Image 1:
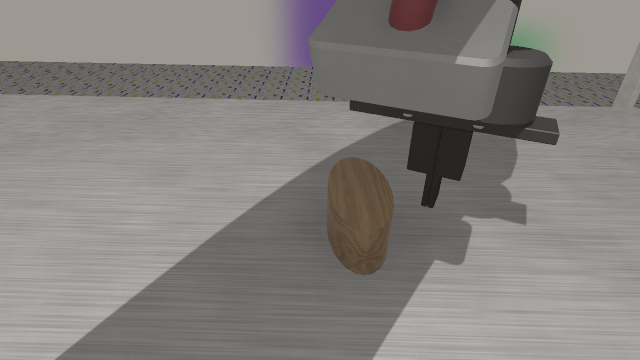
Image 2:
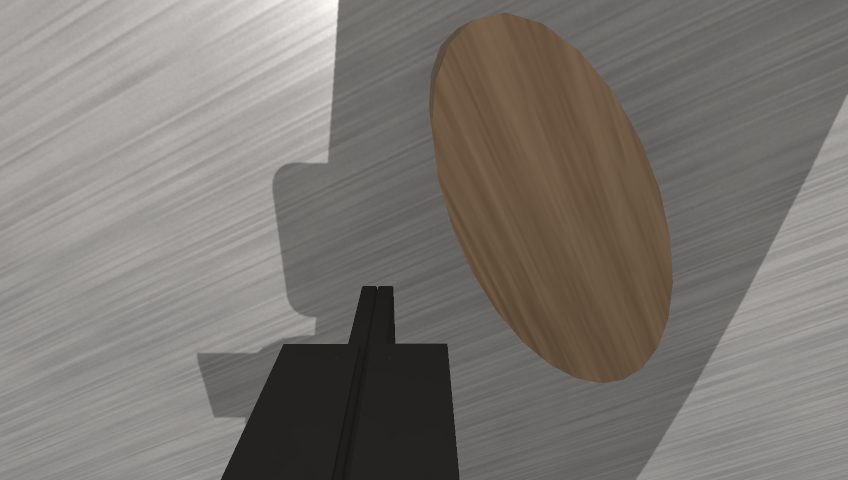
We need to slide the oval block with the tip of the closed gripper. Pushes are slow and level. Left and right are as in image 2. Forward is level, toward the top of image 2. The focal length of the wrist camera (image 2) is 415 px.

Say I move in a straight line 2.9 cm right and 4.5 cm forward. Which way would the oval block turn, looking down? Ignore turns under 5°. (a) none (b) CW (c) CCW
b

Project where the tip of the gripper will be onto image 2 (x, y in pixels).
(518, 121)

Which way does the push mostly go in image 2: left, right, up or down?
up

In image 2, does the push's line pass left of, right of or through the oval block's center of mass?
Left of it
